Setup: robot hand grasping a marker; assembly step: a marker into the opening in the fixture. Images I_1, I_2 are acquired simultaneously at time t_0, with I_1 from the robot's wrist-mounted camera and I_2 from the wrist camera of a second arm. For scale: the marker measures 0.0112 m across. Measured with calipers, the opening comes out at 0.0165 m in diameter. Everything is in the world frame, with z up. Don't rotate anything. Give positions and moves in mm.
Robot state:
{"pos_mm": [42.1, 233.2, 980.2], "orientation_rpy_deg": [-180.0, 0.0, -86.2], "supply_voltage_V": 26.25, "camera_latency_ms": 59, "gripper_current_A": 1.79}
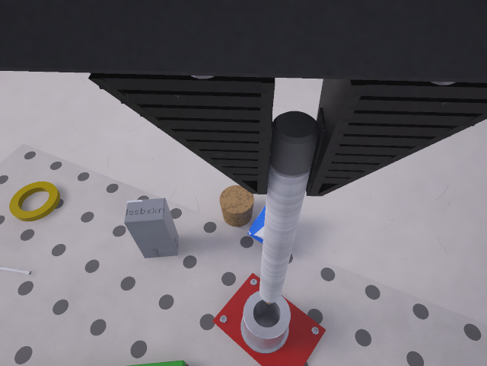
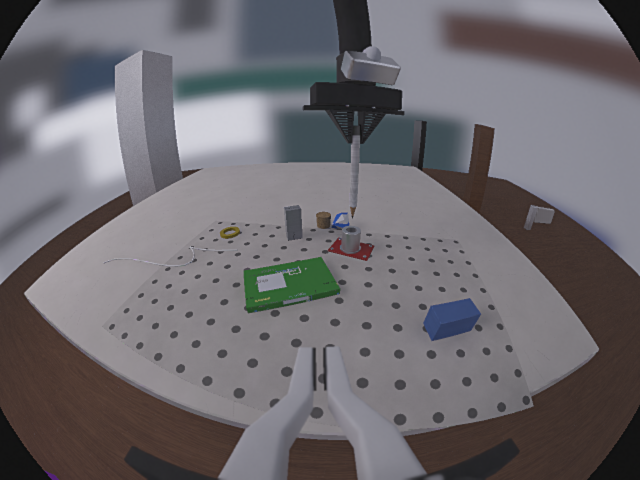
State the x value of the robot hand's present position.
42.1 mm
